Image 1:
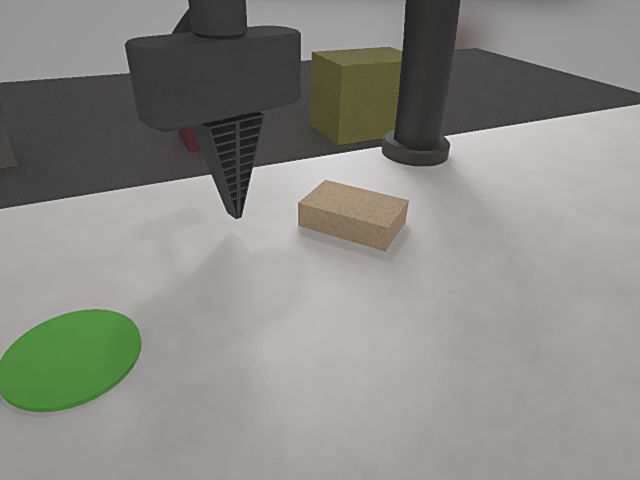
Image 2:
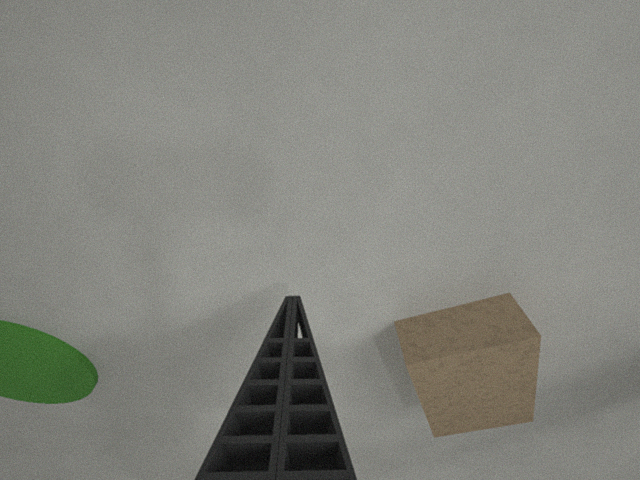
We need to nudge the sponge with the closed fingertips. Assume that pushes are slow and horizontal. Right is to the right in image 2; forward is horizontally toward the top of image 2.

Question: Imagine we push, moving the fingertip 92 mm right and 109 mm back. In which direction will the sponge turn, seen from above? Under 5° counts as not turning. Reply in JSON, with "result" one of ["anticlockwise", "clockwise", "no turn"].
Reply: {"result": "anticlockwise"}

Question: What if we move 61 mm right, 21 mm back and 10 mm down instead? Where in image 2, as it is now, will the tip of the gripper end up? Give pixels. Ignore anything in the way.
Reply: [416, 319]
